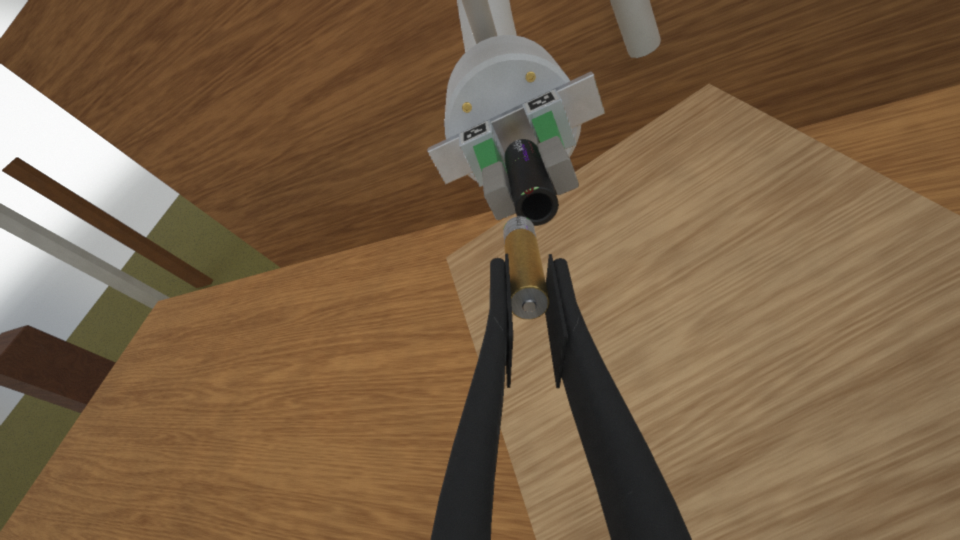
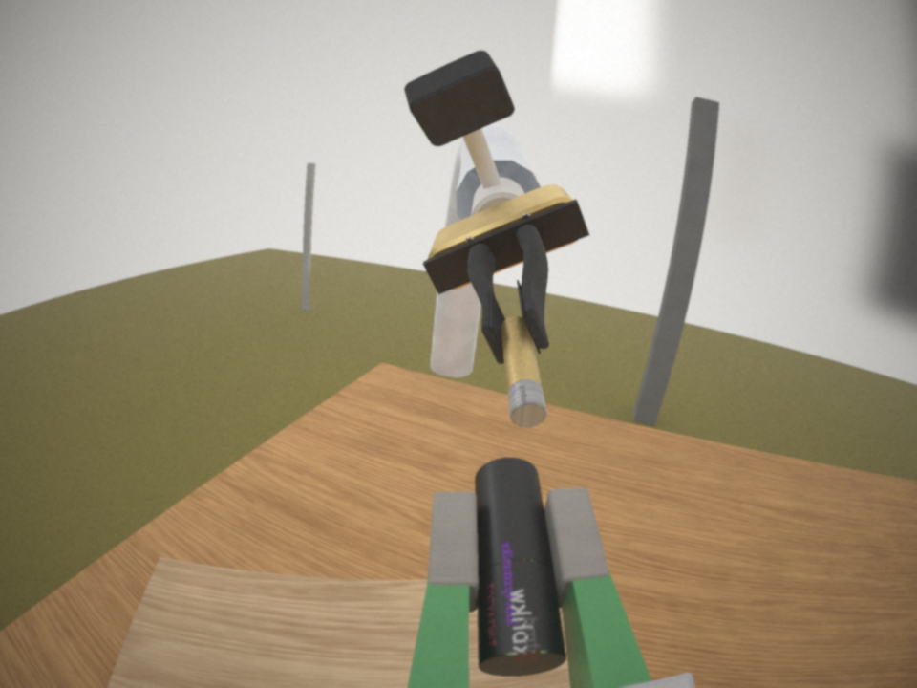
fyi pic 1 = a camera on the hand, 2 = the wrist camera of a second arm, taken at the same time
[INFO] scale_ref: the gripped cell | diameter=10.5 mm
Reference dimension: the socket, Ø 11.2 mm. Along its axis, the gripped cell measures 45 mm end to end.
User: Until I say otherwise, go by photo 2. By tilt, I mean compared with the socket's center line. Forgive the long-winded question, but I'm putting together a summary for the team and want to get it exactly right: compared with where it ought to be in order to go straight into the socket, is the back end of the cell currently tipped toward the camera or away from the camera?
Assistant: Toward
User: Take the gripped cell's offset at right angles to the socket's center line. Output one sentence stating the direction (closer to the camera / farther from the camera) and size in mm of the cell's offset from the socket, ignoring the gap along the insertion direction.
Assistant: The cell is 3.7 mm closer to the camera.
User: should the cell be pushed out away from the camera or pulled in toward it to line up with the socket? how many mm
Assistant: pushed out away from the camera, 3.7 mm
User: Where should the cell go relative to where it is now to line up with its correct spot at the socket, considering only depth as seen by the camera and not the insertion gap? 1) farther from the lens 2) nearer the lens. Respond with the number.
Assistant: 1
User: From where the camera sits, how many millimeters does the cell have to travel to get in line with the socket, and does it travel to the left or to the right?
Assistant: 8.2 mm, to the left
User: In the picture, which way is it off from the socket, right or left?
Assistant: right
